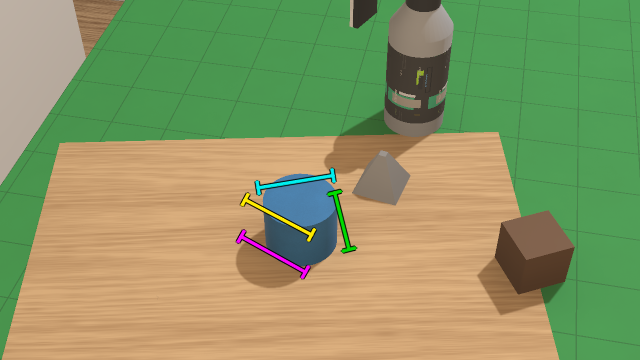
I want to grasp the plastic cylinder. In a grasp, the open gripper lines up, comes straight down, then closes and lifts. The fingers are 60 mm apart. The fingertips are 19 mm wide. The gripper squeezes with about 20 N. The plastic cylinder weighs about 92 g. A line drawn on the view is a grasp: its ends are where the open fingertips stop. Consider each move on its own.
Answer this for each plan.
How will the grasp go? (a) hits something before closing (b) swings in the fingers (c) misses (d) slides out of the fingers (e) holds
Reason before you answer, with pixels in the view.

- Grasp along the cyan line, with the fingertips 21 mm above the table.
Open fingertips: [258, 187] and [333, 175]
Way in: clear.
Between the pads: nothing. They close 4 mm to the side of it.
Answer: c

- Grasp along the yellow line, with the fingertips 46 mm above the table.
Open fingertips: [245, 199] and [311, 234]
Way in: clear.
Between the pads: nothing. They close 3 mm short of it.
Answer: c
